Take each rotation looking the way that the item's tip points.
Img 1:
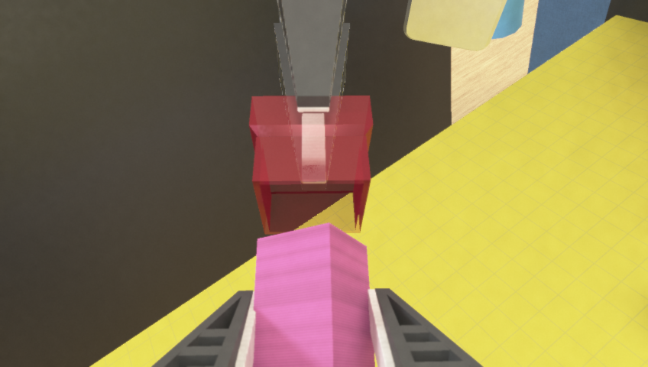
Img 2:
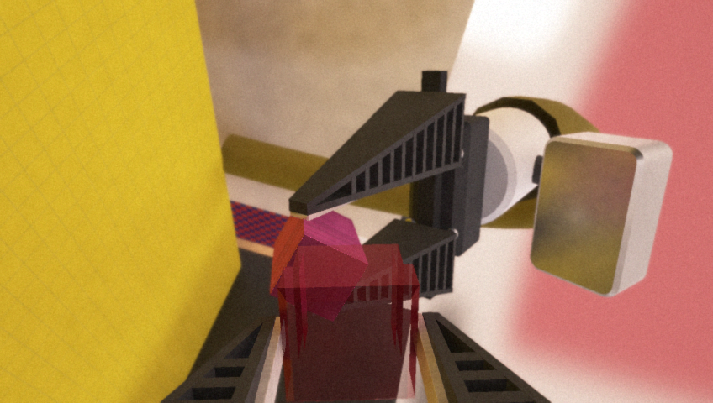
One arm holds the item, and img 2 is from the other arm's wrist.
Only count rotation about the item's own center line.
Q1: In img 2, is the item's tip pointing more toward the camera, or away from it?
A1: Toward
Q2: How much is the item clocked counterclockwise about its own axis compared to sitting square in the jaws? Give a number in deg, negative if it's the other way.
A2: +31.0
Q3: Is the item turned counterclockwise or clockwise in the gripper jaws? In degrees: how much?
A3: Counterclockwise, 31.0 degrees
